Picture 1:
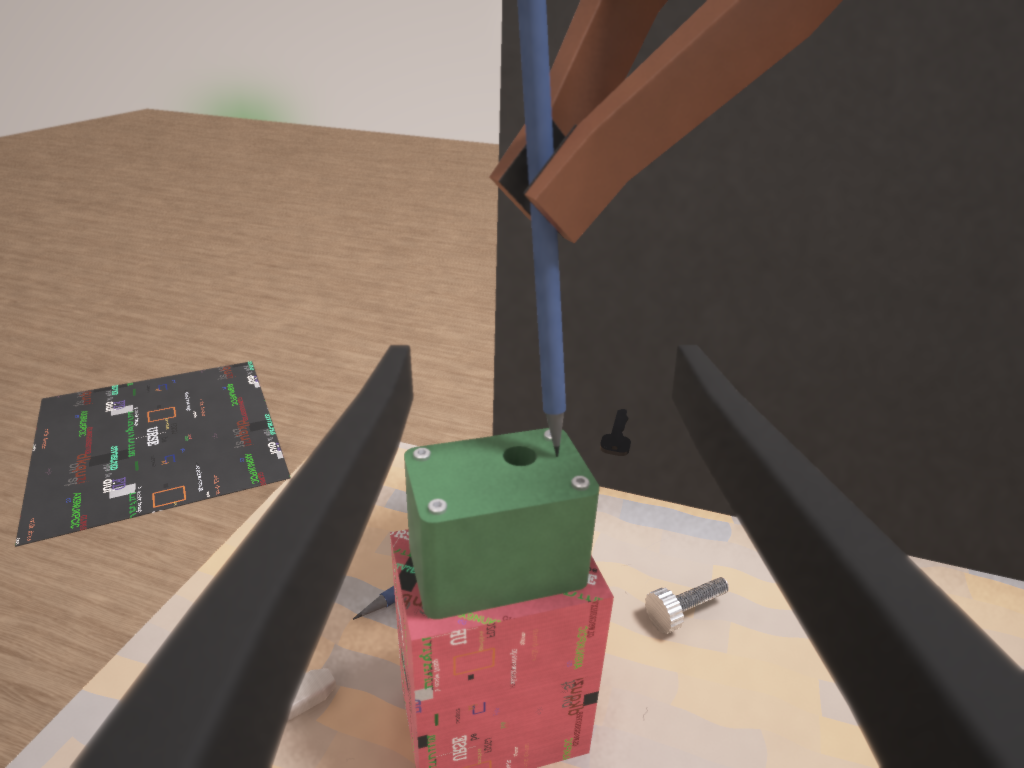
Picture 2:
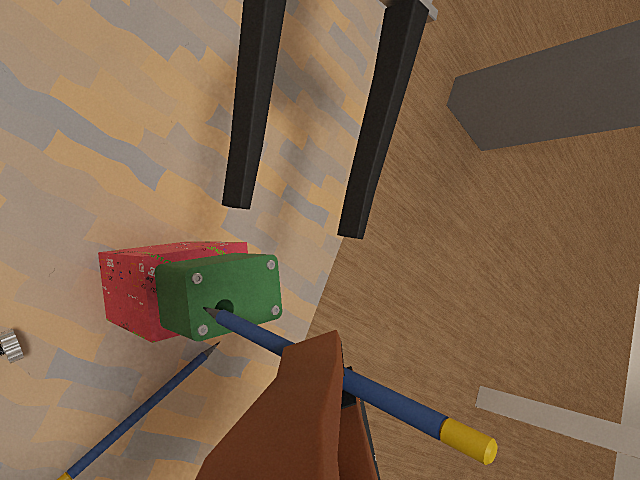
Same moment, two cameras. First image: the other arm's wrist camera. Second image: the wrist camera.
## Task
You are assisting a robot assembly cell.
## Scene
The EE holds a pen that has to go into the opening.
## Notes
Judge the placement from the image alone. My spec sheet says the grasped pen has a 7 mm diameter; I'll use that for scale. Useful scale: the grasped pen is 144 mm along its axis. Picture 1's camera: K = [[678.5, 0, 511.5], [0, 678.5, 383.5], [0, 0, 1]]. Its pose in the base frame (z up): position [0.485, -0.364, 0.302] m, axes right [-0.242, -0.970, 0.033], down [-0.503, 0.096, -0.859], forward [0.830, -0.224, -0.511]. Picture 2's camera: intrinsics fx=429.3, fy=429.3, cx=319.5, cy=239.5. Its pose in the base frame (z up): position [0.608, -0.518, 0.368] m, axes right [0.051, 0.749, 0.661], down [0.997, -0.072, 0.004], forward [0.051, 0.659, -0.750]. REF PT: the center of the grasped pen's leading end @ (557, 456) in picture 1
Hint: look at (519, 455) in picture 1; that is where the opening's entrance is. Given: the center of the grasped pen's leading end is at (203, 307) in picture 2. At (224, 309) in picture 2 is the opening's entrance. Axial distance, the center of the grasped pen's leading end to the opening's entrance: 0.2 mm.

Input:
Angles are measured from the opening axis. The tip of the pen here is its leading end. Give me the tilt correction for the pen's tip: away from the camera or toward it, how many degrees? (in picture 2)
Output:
Away from the camera, 7.4°
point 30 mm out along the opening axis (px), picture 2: (257, 318)
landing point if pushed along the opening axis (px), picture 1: (557, 457)
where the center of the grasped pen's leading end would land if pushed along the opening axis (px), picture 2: (203, 307)
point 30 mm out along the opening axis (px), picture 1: (523, 373)
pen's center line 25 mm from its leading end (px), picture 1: (553, 384)
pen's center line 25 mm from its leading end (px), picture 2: (232, 322)
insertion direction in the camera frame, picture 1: [-0.03, 0.86, 0.51]
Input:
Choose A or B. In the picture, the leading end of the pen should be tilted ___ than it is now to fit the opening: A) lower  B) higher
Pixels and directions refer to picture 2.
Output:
A
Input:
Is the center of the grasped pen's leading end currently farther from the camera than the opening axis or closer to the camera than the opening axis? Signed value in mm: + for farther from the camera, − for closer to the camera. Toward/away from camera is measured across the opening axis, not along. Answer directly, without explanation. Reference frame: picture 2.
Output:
-11.8
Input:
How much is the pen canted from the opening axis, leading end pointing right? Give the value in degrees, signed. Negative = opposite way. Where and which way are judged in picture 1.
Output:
6.7
